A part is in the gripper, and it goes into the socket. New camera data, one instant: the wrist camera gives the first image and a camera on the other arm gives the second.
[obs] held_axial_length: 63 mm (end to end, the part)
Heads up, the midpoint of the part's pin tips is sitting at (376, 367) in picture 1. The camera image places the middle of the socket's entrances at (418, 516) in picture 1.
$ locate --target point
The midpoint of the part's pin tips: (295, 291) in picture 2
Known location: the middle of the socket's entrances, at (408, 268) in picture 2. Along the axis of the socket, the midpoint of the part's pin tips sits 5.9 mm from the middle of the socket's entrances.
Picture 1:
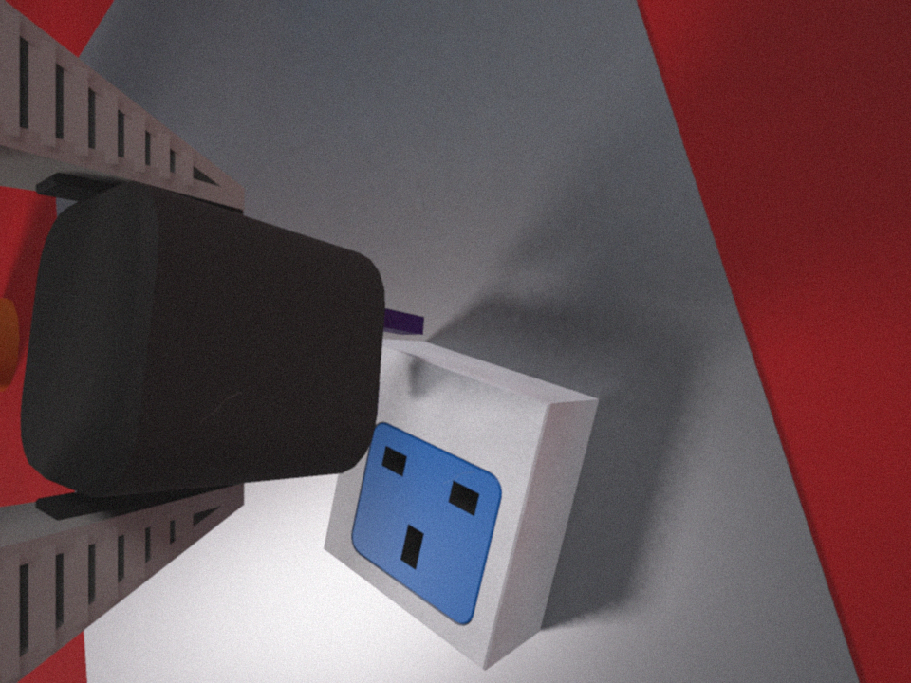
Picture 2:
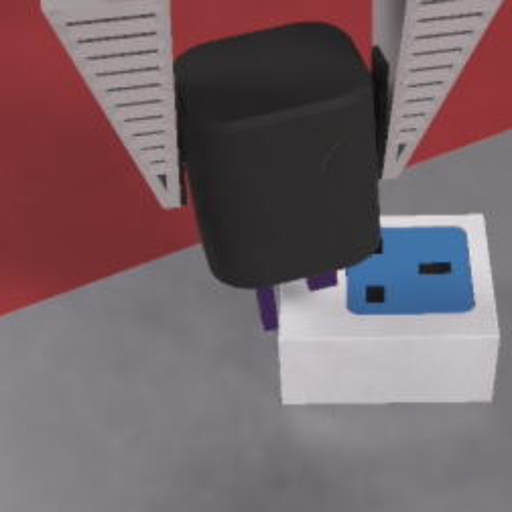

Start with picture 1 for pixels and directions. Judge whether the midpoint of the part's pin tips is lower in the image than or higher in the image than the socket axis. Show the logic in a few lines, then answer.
Tip at (376, 367), socket at (418, 516)
Gap along the axis ≈ 5.9 mm
Pushed straight in, it lands at (394, 367)
Its miss has a component of 151.4 px up in the image
Scale that way ≈ 4.25 px/mm
Offset = 151.4 / 4.25 = 35.6 mm
Answer: higher
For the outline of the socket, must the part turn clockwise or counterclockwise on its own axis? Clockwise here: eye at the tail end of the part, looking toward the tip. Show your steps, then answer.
Across its tip, its midline runs from (372, 416) to (380, 318)
Matched to the socket, that would run from (364, 413) to (388, 320)
So it's rolled about 14° counterclockwise
Answer: clockwise
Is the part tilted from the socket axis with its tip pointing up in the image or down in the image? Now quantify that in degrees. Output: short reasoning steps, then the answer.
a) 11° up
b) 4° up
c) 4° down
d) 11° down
Tip at (376, 367)
50 mm back along its center line: (161, 344)
If it were straight, that would be at (157, 365)
The difference has a component of 18.6 px up in the image
At about 5.93 px/mm, that's 18.6 / 5.93 = 3.1 mm
Its tail end leans asin(3.1 / 50) = 4° that way, so its tip points down in the image
Answer: c
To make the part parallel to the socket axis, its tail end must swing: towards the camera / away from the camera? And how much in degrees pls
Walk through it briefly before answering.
If it were straight, the part would be seen about 46° from end-on
It's seen about 45° from end-on
Its tail end leans 46 - 45 = 1° towards the camera, so its tip points away from the camera
Answer: away, 1°
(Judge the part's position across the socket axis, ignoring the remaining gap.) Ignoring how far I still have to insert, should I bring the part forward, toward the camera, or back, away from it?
I should bring it forward.
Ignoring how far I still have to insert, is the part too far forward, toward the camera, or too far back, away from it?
It's too far back.
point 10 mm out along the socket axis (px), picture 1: (387, 526)
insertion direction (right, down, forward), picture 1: [0.62, 0.04, 0.78]
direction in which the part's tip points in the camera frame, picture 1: [0.60, 0.10, 0.79]
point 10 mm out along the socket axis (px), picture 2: (409, 238)
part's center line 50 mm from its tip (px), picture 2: (273, 120)
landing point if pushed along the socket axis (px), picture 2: (296, 309)
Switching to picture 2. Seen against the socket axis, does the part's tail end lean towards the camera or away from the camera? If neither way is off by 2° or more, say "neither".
neither
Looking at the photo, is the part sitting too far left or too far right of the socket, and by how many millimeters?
Too far left, 31.1 mm
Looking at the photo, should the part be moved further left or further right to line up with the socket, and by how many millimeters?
Further right, 31.1 mm
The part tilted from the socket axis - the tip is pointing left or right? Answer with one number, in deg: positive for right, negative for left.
+4
